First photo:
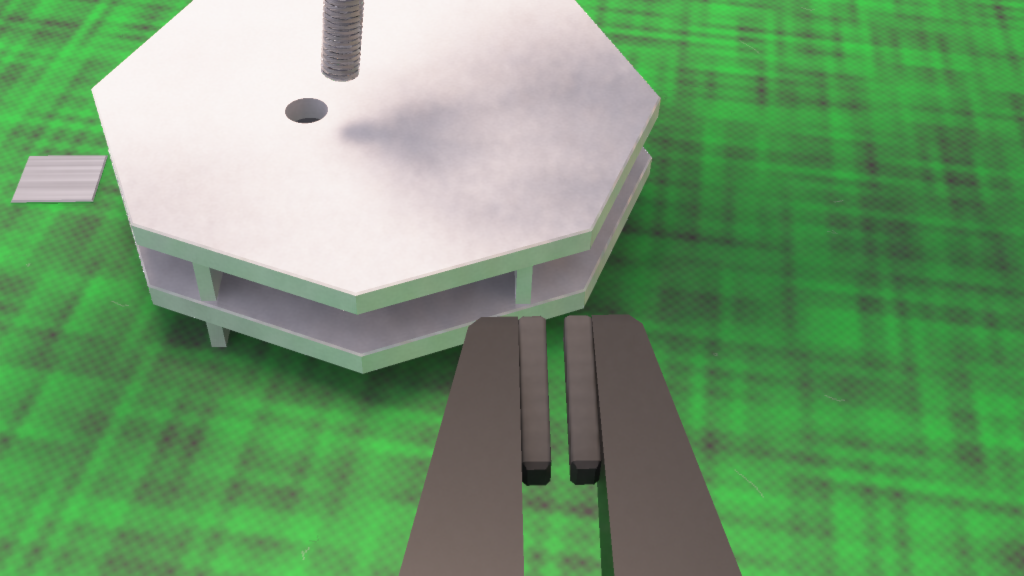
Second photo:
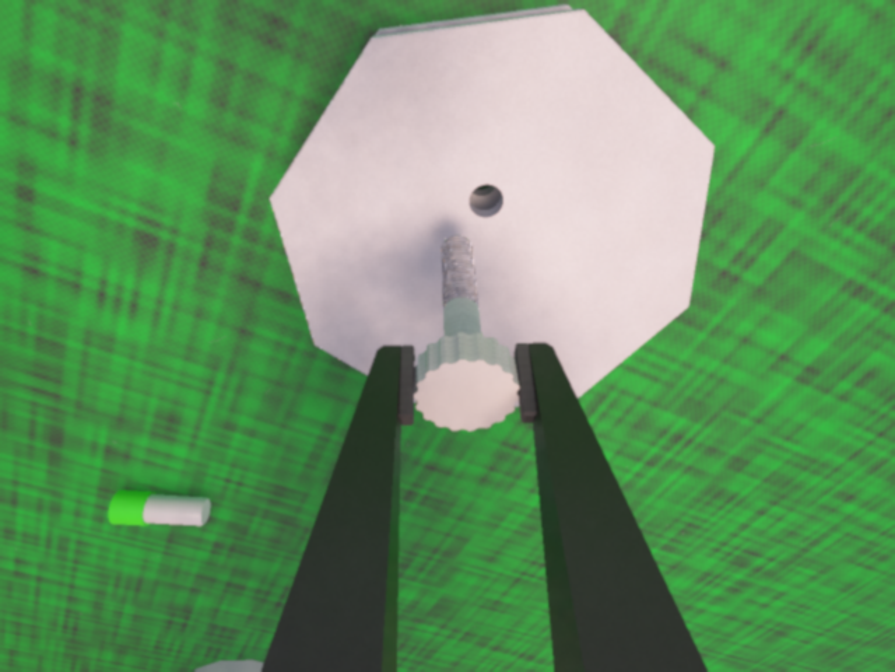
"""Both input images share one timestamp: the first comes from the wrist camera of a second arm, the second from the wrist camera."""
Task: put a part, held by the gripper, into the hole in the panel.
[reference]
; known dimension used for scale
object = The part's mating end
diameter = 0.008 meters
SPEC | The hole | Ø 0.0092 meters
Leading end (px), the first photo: (339, 72)
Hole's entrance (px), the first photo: (306, 110)
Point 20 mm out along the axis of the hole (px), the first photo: (297, 29)
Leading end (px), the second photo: (456, 247)
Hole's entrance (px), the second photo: (486, 201)
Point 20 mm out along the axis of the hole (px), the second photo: (492, 231)
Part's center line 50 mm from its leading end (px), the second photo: (466, 396)
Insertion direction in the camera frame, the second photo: [-0.01, -0.56, 0.83]
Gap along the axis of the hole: 14 mm
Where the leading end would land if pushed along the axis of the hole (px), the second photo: (455, 225)
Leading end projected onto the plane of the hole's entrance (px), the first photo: (344, 128)

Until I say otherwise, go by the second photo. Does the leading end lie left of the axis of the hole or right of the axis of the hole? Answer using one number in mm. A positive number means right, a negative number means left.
-9

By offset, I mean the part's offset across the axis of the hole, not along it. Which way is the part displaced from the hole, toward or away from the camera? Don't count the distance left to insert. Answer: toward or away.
away

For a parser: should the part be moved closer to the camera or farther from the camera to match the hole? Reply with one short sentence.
It should be moved closer to the camera.

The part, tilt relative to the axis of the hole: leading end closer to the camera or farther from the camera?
Closer

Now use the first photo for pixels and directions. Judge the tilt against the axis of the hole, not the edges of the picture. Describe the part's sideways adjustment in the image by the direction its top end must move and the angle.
Left, 7.0°

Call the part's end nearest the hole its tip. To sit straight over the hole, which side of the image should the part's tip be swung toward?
Right

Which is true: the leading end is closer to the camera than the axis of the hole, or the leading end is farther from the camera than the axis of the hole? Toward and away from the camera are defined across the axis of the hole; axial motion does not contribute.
Closer

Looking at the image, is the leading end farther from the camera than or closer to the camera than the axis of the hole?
Closer
